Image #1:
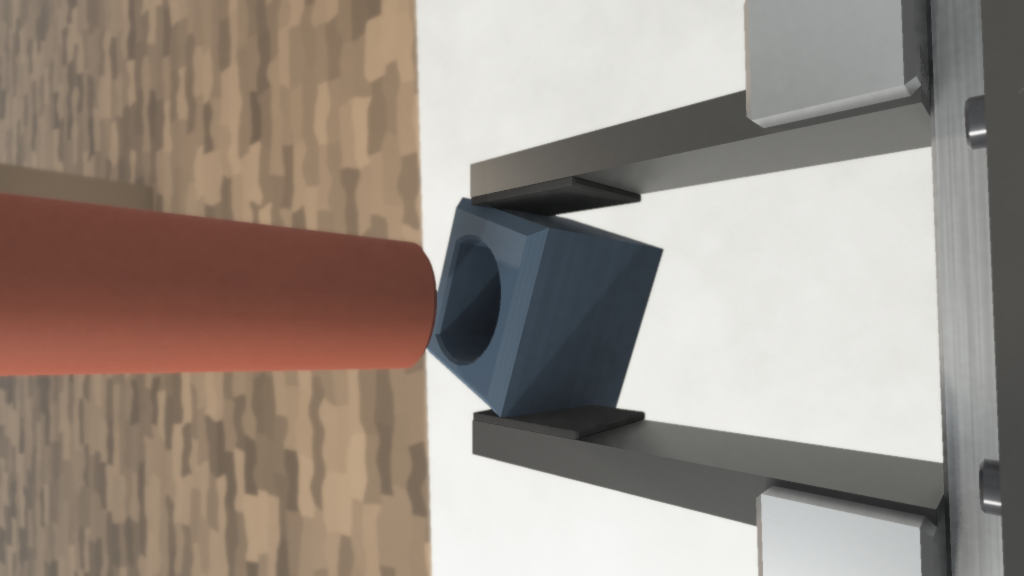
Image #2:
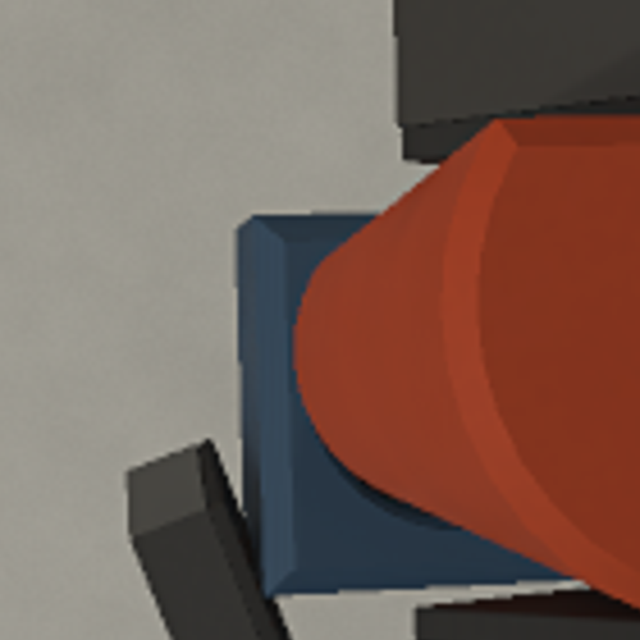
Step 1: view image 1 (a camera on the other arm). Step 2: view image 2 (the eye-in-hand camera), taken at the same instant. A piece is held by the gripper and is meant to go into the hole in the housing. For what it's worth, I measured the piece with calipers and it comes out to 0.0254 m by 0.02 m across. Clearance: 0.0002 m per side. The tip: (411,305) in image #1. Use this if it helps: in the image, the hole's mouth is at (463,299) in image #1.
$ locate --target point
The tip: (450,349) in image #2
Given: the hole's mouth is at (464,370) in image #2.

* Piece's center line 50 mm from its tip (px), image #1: (106,289)
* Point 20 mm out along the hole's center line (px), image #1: (372,292)
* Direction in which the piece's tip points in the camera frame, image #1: [0.82, 0.06, 0.56]
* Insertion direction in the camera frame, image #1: [0.80, 0.08, 0.59]
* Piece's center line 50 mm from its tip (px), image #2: (539,336)
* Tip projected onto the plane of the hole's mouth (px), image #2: (433,348)
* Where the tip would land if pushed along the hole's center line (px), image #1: (456,308)
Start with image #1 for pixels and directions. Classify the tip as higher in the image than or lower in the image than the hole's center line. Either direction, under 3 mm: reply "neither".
neither
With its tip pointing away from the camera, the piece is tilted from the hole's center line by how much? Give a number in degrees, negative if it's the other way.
-2
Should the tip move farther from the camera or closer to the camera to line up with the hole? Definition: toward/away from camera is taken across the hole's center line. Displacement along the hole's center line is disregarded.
Closer
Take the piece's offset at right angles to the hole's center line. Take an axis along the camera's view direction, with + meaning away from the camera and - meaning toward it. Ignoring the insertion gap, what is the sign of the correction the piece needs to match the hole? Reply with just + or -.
-
